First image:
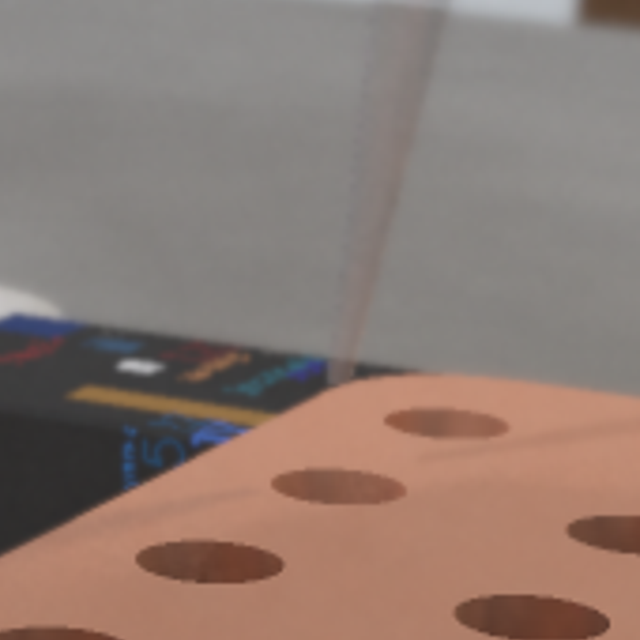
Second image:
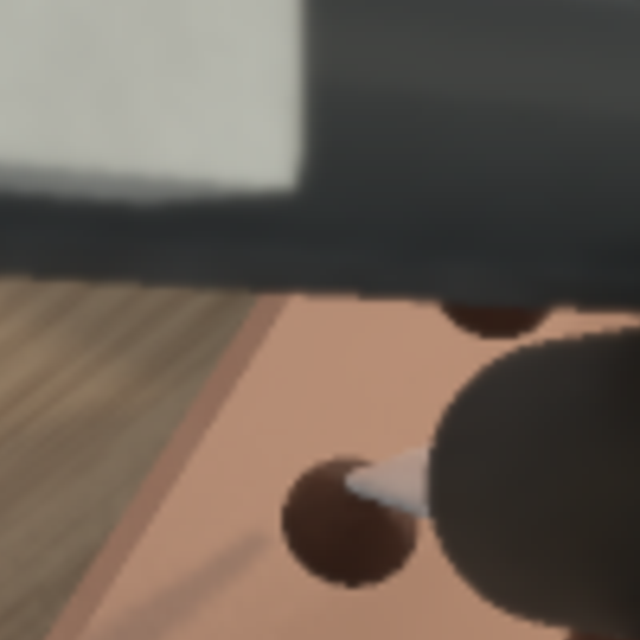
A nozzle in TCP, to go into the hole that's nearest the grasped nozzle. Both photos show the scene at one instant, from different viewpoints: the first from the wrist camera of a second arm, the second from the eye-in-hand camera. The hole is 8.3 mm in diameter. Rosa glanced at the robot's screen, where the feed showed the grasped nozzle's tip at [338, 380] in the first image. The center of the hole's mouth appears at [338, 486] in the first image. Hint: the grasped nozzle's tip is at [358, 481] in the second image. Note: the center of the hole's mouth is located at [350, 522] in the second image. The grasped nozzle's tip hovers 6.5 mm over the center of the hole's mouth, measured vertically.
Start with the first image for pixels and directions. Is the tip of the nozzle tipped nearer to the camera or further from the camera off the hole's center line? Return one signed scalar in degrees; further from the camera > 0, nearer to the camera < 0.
19
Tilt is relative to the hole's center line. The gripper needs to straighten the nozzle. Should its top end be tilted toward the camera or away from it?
away
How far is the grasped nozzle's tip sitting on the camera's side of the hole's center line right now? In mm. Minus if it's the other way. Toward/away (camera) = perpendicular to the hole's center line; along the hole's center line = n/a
0
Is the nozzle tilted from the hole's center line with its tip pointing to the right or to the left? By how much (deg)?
6° left
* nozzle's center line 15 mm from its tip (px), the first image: [381, 158]
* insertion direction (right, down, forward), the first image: [-0.04, 0.93, 0.36]
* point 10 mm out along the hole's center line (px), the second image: [373, 464]
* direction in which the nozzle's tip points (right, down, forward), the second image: [-0.31, 0.00, 0.95]
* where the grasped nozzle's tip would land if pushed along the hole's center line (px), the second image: [344, 518]
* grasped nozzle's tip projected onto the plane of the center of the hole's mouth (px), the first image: [331, 485]
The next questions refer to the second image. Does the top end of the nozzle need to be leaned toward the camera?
No
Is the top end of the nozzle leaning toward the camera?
Yes
